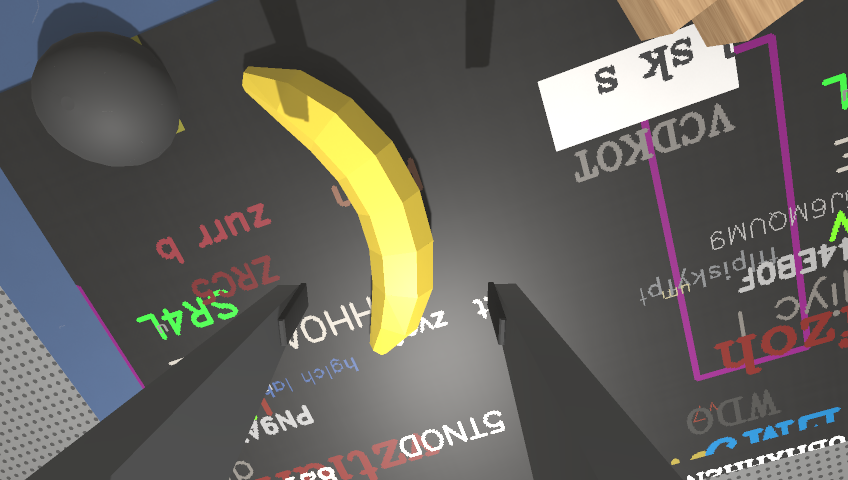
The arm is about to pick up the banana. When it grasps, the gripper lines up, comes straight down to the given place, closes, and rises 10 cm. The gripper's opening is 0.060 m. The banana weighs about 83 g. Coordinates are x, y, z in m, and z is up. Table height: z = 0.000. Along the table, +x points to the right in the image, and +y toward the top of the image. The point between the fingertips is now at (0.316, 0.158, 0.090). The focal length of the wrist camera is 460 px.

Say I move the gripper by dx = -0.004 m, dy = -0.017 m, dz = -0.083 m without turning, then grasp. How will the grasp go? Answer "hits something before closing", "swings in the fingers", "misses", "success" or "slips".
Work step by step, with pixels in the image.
Open fingertips: (341, 257) and (457, 256)
Their height above the table: 0.007 m
Way in: clear.
The fingers overlap it by 0.021 m from their tips.
Width at the pads: 0.031 m
Once gripped, the pads press on it head-on.
Weight: about 83 g
Center of mass: (370, 208), 0.031 m horizontally from the middle of where it's gripped
The pads can hold that.
Answer: success

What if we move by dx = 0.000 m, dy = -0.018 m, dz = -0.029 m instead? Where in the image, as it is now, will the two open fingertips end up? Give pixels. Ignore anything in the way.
(328, 303) and (476, 302)

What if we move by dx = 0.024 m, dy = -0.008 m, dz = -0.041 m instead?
(389, 271) and (530, 270)

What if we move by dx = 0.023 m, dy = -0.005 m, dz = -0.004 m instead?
(379, 303) and (552, 302)

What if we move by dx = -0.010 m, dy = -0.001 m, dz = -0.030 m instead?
(302, 265) and (453, 264)
